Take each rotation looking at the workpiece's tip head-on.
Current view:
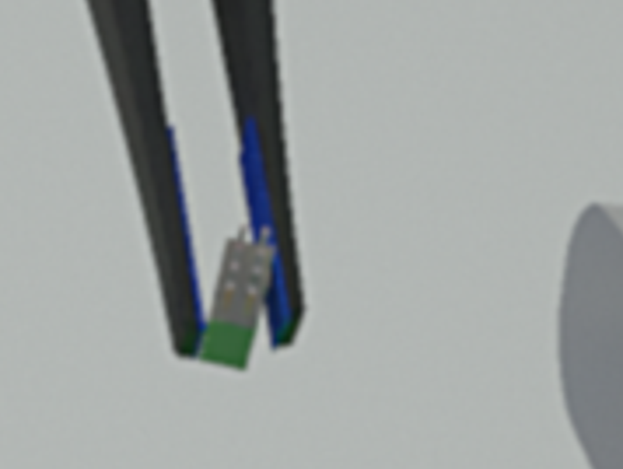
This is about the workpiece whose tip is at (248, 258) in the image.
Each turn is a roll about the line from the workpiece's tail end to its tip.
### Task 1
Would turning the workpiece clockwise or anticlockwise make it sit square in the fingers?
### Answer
anticlockwise
